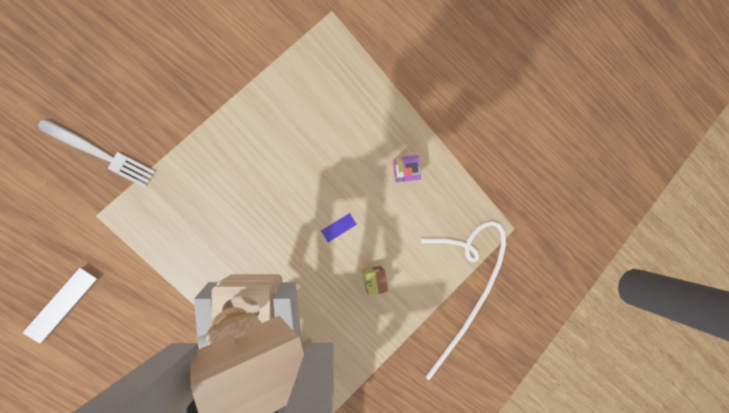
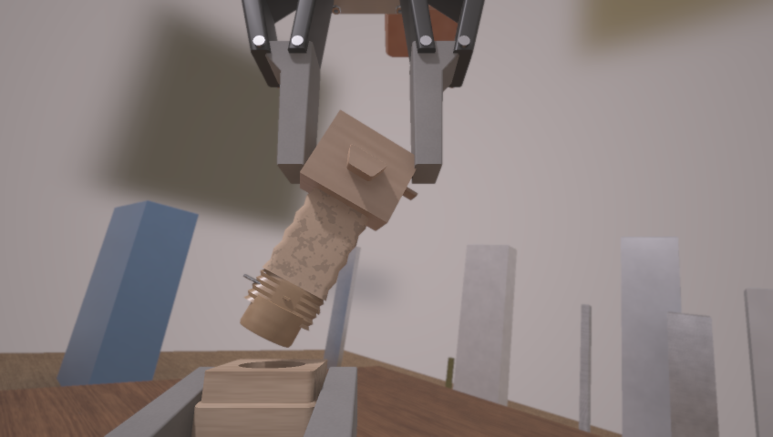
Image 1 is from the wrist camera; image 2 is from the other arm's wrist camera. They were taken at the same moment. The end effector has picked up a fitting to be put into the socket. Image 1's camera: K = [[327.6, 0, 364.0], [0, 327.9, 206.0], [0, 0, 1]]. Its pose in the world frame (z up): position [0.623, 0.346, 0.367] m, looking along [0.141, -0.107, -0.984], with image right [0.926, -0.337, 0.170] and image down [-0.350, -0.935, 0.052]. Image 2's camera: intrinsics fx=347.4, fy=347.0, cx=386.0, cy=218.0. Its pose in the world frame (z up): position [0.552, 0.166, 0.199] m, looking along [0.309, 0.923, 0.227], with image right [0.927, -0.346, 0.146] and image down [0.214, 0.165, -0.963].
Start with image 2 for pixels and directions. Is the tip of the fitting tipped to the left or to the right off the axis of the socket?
Left

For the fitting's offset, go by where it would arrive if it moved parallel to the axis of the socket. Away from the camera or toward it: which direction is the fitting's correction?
Away from the camera.

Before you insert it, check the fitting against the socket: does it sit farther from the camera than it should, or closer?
Closer

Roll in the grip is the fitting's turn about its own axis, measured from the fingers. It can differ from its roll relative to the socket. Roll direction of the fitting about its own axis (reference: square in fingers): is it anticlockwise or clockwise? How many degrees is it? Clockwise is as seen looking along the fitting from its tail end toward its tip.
Anticlockwise, 15°

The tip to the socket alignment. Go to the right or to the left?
Right

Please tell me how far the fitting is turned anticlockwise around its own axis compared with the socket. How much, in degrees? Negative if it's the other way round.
15

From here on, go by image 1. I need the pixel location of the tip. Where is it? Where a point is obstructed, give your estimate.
(229, 320)

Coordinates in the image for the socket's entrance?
(240, 310)

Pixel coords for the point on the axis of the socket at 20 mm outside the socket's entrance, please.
(227, 323)

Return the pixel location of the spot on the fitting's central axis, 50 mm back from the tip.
(243, 354)

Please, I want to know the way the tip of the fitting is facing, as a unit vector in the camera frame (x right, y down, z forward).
[-0.47, 0.02, 0.88]

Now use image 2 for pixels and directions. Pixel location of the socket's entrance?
(272, 364)

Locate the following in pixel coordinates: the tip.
(264, 335)

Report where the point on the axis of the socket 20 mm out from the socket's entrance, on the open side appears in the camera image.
(277, 302)

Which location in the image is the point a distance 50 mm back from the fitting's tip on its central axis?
(338, 209)

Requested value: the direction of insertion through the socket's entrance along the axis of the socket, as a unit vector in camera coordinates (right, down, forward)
[0.00, 0.97, -0.26]

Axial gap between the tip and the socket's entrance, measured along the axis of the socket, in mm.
9.5 mm

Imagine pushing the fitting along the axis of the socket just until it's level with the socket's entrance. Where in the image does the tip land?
(262, 365)

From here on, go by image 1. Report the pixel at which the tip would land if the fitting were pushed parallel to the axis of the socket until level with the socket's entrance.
(236, 313)
